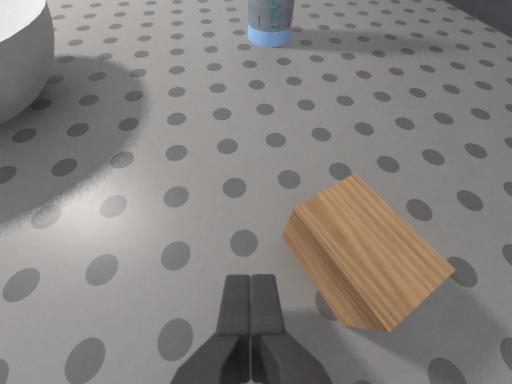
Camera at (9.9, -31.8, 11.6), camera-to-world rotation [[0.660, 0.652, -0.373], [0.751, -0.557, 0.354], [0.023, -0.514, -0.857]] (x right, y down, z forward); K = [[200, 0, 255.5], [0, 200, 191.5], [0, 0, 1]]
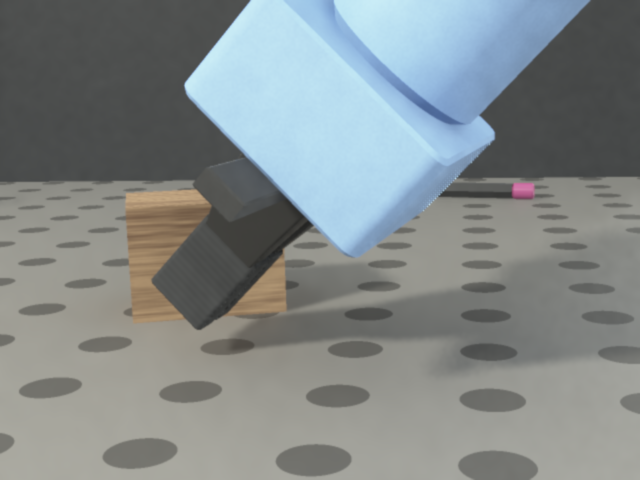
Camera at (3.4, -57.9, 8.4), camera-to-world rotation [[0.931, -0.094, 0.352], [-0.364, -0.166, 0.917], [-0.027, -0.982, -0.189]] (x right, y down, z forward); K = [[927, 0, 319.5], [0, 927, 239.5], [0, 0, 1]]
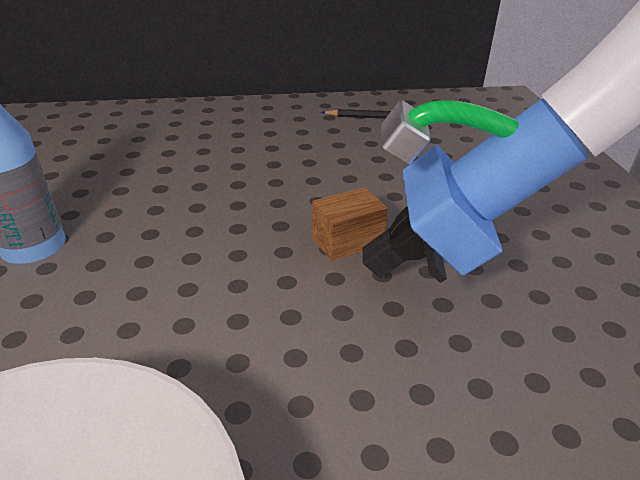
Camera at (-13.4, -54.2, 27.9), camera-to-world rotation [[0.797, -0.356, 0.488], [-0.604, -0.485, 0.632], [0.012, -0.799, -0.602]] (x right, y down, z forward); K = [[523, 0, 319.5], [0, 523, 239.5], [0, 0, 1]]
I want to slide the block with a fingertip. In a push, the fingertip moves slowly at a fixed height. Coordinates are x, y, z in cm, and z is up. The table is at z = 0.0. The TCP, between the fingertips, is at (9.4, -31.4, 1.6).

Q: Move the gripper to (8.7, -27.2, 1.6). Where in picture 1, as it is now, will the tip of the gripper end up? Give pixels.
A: (301, 225)

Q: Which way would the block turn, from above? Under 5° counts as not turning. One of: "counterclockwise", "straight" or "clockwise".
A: clockwise
